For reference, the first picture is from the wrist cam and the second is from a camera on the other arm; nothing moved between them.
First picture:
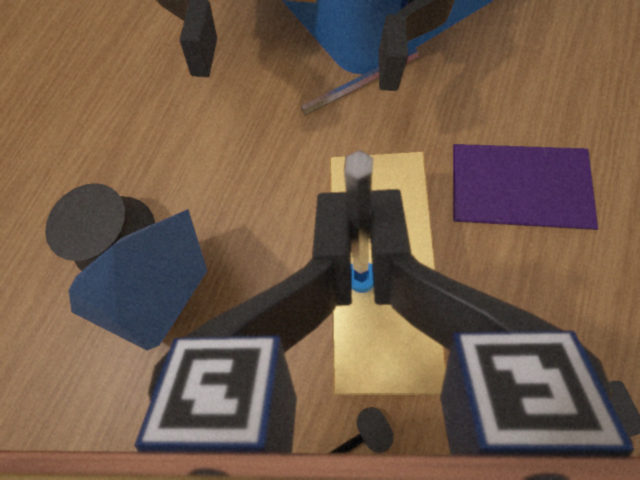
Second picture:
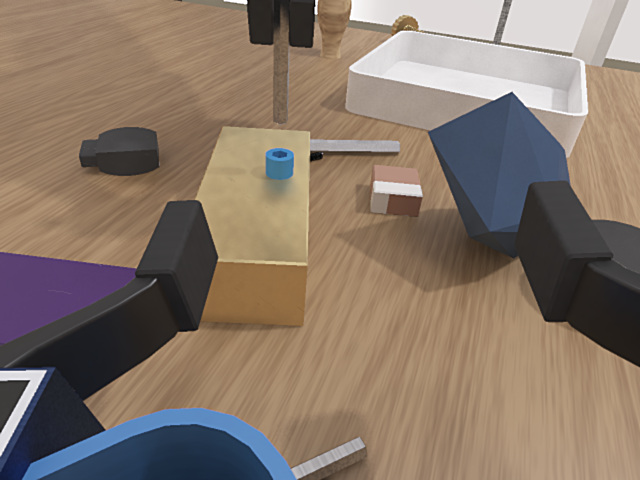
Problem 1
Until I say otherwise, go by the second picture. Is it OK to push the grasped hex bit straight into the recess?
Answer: Not yet. Twist the grasped hex bit 7 degrees anticlockwise, as seen from its top. Then push it straight in.
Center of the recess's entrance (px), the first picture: [361, 274]
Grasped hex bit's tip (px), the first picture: [361, 265]
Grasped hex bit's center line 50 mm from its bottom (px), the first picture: [359, 200]
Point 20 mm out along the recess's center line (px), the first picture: [360, 258]
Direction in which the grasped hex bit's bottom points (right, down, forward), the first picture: [0.10, 0.32, 0.94]
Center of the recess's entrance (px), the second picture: [279, 154]
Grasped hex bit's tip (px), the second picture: [280, 122]
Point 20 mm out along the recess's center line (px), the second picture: [280, 97]
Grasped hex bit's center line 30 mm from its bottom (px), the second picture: [281, 25]
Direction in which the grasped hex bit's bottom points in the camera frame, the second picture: [-0.06, 0.80, 0.59]
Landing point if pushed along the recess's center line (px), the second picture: [279, 154]
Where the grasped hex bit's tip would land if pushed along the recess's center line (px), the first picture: [361, 274]
